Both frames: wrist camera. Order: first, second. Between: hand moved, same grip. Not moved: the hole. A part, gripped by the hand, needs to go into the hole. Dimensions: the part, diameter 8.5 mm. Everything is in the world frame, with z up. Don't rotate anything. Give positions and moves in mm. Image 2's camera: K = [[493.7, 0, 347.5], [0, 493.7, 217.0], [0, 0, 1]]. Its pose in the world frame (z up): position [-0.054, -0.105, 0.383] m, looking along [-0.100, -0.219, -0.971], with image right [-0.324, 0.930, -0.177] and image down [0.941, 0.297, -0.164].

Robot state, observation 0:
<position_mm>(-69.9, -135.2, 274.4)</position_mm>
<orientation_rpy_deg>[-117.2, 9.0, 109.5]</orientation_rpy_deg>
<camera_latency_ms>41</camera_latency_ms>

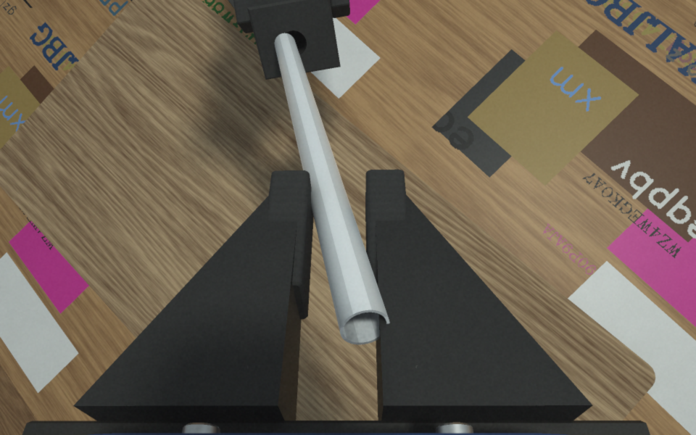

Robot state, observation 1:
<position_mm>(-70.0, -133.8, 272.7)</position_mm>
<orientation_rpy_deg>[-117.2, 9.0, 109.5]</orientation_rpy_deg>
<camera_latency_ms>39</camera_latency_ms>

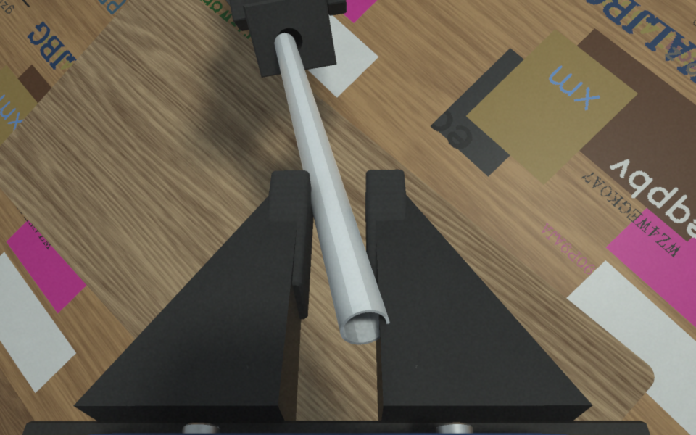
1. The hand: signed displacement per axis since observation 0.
(-0.1, 1.4, -1.7)
